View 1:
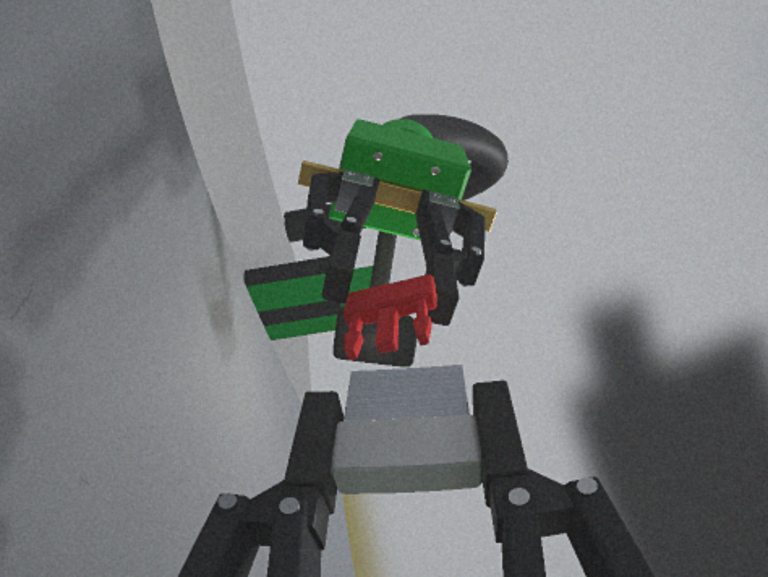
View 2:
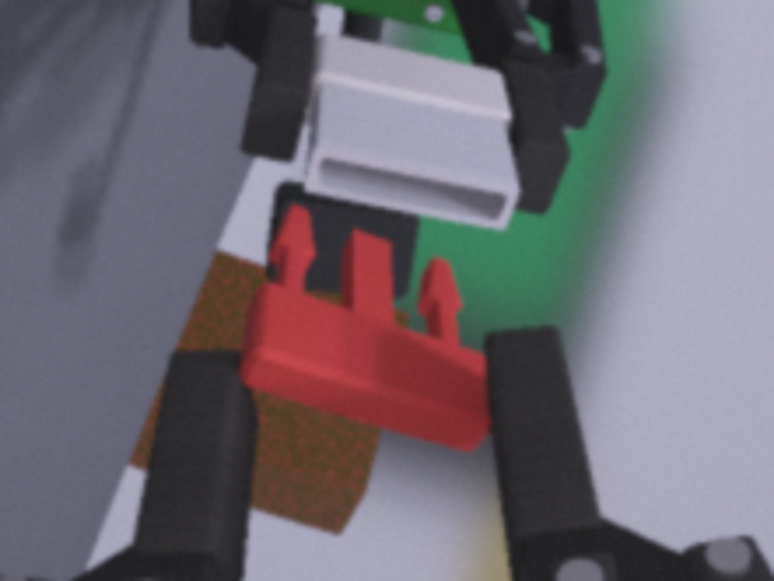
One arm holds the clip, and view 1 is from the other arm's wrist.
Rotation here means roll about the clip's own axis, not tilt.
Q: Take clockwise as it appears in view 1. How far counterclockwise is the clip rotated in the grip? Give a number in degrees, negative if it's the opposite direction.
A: 30
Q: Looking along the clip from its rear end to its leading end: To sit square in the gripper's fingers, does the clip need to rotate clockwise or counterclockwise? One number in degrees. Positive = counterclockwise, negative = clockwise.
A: 30
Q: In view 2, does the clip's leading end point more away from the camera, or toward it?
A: away
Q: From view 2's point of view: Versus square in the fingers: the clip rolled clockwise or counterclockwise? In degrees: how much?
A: clockwise, 30 degrees
